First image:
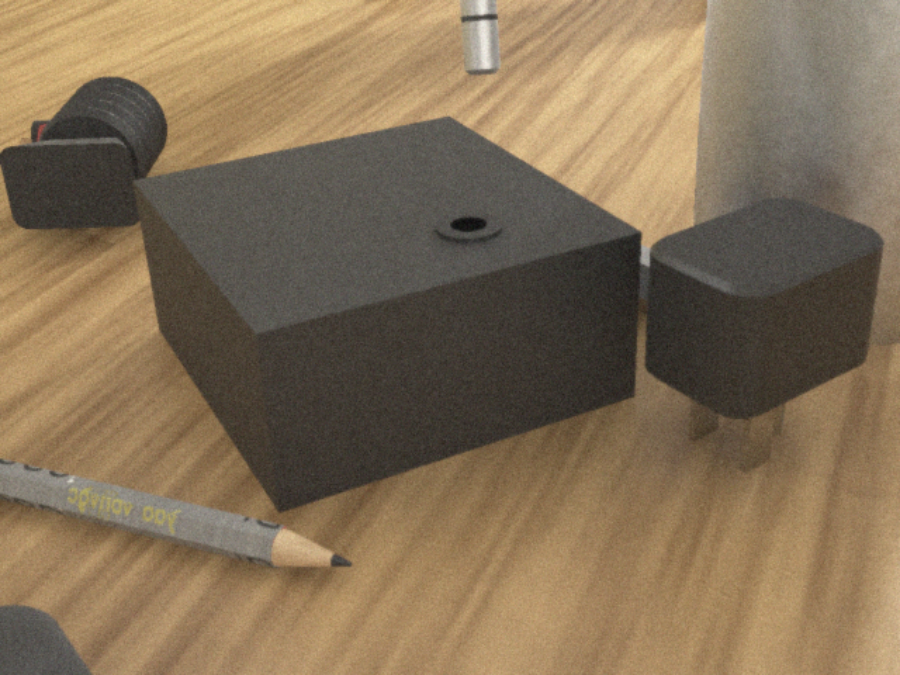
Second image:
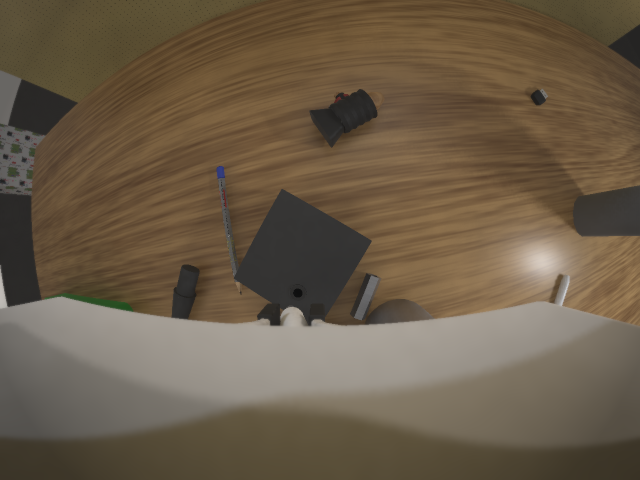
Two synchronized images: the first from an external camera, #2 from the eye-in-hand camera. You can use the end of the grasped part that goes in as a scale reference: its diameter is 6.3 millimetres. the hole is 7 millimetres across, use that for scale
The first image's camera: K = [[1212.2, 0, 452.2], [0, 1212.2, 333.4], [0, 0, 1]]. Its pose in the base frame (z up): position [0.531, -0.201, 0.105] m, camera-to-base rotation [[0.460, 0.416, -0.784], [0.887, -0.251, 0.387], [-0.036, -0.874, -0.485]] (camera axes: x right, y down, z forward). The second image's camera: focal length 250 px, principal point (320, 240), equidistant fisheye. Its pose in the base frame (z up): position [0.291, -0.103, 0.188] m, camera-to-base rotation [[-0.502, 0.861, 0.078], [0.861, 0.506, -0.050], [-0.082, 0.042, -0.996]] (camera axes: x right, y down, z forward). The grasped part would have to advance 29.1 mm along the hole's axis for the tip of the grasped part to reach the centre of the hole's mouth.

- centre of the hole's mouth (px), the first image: (468, 224)
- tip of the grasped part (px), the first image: (483, 74)
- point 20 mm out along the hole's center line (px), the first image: (465, 122)
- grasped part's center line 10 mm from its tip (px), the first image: (479, 15)
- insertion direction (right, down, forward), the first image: [0.04, 0.87, 0.48]
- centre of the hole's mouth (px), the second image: (297, 293)
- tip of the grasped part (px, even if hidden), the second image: (290, 310)
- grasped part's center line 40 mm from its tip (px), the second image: (292, 321)
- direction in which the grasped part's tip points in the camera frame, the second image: [-0.14, 0.14, 0.98]
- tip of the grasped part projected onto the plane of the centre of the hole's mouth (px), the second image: (298, 297)
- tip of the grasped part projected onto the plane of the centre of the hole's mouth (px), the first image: (486, 227)

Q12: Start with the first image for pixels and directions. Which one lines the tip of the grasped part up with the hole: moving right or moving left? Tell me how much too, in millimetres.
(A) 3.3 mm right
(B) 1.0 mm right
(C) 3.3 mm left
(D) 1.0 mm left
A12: C

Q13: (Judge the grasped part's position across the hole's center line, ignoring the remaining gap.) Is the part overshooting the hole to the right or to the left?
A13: right

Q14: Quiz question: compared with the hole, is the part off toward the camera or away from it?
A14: Toward it

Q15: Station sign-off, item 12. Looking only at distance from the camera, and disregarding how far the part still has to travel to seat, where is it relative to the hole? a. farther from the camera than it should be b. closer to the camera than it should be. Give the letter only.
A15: b

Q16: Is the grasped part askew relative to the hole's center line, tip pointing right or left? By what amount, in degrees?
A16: right, 2.3 degrees

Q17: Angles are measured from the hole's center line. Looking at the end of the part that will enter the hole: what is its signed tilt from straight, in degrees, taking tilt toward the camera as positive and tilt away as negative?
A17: 16.5°

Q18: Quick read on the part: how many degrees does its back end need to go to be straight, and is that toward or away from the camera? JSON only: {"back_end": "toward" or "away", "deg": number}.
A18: {"back_end": "toward", "deg": 16.5}
